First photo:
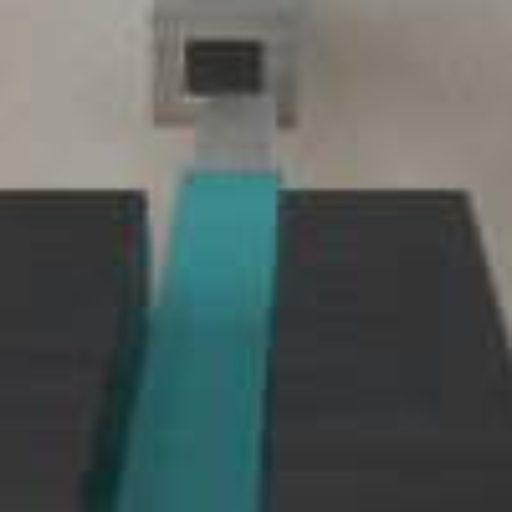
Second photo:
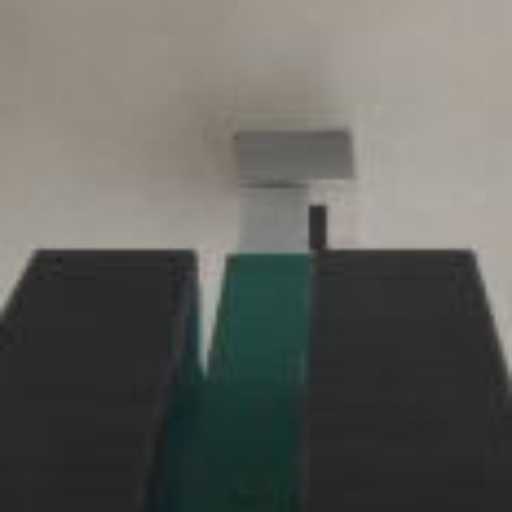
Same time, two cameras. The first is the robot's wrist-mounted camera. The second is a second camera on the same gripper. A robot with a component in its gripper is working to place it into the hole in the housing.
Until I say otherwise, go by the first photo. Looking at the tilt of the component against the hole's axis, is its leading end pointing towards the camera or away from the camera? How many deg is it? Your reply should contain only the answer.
2 deg towards
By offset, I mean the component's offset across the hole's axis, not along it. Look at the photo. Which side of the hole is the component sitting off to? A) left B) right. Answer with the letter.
B
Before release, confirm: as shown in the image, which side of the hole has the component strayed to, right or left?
Right
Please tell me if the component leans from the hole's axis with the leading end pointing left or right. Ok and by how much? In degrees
2 deg left
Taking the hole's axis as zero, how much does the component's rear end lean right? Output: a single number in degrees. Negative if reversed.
2
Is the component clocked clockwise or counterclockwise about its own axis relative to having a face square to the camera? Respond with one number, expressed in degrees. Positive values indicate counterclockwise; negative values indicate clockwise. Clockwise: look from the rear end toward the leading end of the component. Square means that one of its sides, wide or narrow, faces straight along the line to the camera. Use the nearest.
7
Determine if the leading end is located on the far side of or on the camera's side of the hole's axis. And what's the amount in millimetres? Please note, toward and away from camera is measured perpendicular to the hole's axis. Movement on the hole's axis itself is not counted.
2.4 mm to the far side
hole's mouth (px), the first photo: (223, 69)
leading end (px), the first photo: (240, 116)
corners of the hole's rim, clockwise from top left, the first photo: (184, 40), (262, 41), (263, 98), (185, 96)
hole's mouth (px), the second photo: (294, 229)
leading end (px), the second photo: (278, 206)
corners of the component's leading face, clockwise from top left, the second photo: (247, 186), (308, 186), (308, 226), (247, 226)
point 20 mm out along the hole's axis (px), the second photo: (291, 403)
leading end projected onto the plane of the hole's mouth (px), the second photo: (278, 198)
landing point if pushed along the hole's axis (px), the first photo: (242, 108)
